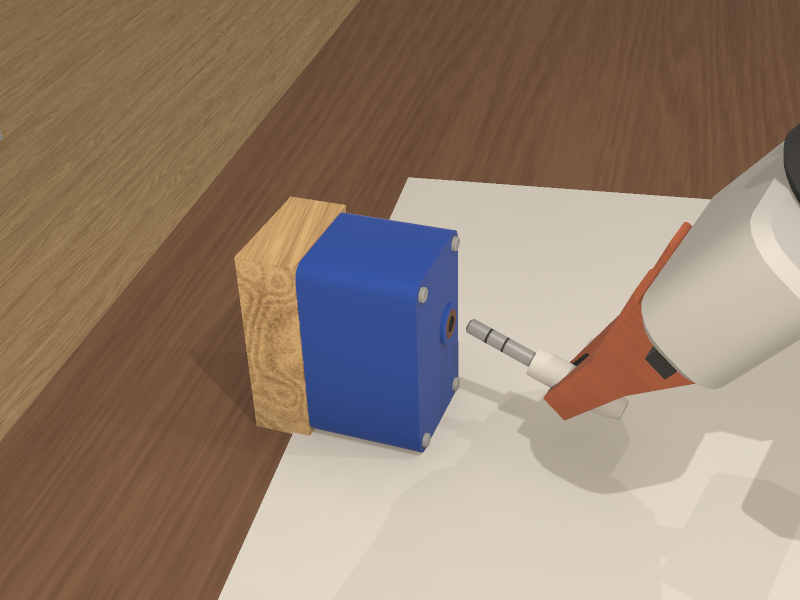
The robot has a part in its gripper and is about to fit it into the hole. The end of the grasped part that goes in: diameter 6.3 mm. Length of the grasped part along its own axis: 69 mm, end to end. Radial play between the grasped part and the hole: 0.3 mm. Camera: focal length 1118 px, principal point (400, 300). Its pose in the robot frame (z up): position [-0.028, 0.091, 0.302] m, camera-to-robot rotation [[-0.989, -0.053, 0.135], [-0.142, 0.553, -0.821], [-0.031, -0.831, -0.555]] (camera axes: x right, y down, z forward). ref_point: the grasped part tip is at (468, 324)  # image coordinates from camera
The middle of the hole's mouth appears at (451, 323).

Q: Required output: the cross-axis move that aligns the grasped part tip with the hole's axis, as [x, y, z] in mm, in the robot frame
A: [0.3, 1.2, -0.3]

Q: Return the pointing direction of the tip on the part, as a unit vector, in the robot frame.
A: [0.89, -0.36, 0.27]

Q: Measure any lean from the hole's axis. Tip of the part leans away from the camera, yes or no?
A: No

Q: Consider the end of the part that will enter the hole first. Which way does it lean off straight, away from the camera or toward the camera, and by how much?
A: Toward the camera, 2.0°

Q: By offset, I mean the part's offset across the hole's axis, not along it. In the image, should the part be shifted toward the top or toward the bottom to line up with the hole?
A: Toward the bottom

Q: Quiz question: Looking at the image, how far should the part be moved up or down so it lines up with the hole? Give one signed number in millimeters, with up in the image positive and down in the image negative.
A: -1.0 mm

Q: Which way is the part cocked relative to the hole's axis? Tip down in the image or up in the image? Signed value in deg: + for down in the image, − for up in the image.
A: -18.2

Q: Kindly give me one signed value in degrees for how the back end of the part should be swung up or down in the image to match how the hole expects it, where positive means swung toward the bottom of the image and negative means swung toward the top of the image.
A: -18.2°

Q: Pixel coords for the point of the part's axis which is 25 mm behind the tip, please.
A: (523, 354)

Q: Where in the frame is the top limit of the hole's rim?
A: (452, 315)

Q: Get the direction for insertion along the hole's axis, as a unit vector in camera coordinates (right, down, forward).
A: [-0.94, -0.17, 0.31]

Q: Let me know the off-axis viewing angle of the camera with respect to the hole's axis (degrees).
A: 74.9

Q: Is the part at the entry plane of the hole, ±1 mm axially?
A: no

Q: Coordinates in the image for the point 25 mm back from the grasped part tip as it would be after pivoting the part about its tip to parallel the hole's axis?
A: (529, 335)

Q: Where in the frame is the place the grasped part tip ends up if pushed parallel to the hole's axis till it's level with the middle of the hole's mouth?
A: (452, 321)

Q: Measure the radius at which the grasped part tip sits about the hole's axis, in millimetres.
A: 1.3
